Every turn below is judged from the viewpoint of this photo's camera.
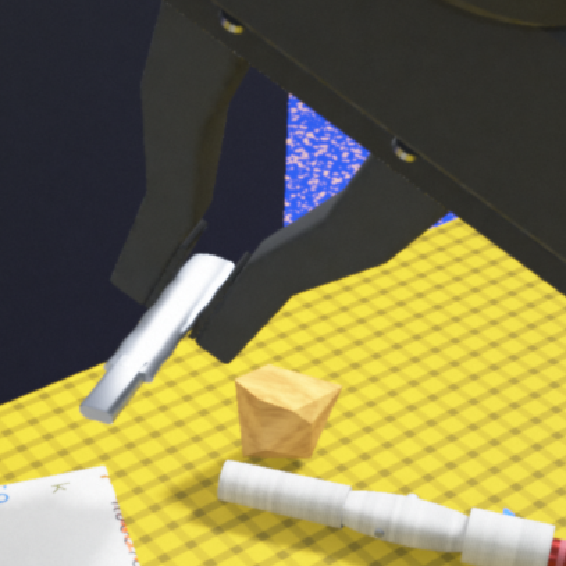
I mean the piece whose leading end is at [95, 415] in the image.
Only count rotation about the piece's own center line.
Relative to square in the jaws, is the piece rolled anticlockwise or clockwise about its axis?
Anticlockwise
